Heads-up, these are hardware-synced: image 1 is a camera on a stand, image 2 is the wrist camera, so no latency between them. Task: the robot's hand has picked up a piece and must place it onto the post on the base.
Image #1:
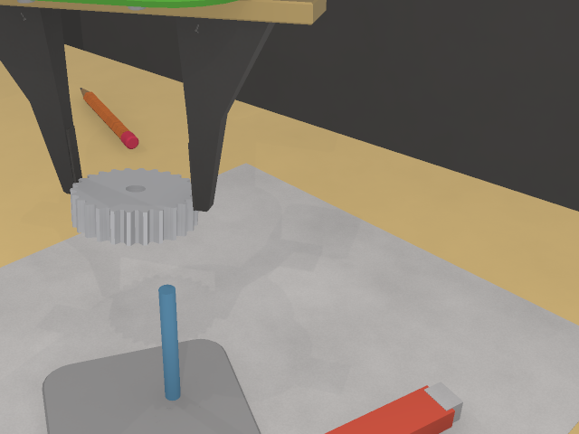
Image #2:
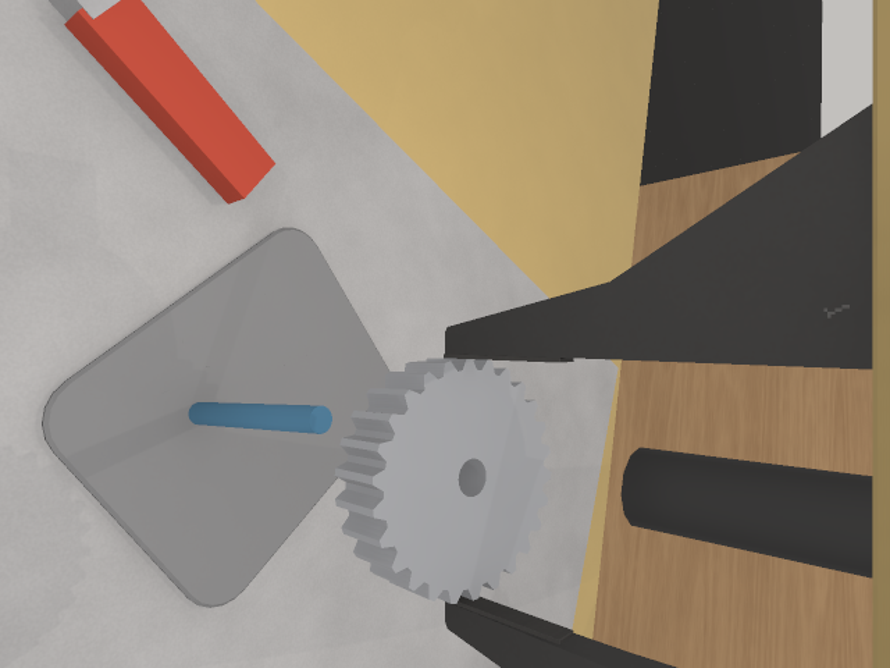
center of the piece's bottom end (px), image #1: (135, 219)
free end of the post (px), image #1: (167, 289)
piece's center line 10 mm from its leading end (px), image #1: (135, 192)
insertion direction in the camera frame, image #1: [-0.04, 0.86, 0.52]
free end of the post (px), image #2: (321, 419)
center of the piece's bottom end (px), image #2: (432, 470)
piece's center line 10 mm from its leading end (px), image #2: (467, 476)
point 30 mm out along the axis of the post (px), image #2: (422, 425)
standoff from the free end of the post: 29 mm
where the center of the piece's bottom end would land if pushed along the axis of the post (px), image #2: (332, 458)
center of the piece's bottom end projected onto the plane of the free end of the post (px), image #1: (141, 289)

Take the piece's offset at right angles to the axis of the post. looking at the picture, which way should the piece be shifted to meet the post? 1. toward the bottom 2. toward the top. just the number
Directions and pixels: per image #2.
2

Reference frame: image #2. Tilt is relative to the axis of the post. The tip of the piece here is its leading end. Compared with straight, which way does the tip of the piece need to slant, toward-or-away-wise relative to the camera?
Toward the camera

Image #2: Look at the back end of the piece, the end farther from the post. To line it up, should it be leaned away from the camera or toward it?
Away

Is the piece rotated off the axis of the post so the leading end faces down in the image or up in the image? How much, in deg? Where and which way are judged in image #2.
2.3 degrees up

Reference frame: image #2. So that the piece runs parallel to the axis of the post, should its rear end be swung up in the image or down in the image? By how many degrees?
2.3 degrees up

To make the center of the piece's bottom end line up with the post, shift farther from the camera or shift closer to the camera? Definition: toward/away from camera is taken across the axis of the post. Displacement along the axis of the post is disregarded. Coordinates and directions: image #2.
closer
